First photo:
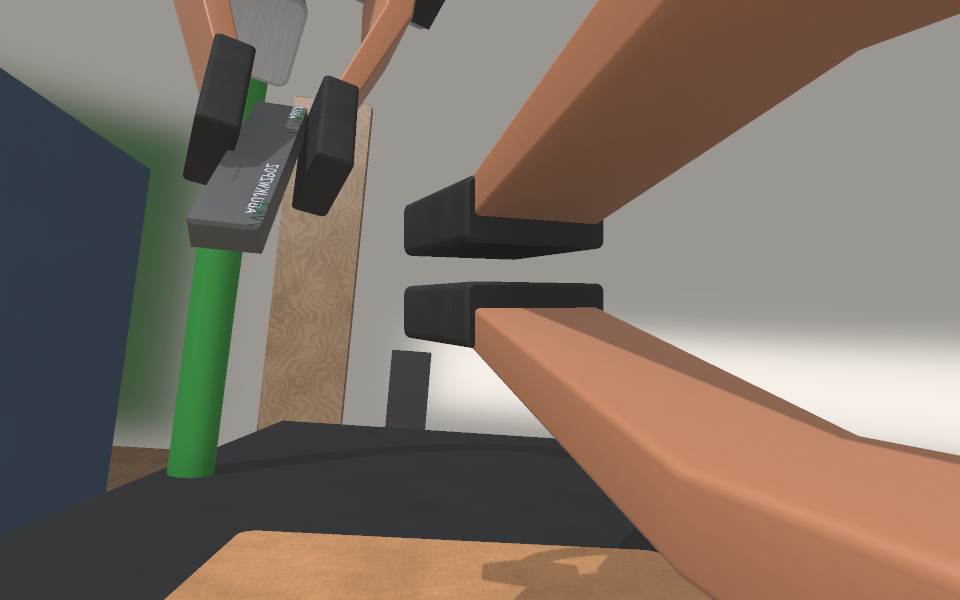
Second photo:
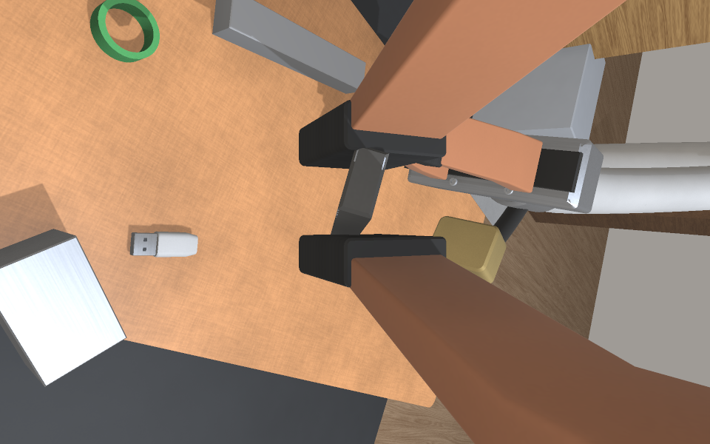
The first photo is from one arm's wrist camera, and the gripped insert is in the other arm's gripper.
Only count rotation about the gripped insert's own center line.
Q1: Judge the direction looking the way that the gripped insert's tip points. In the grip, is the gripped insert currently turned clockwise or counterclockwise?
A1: clockwise
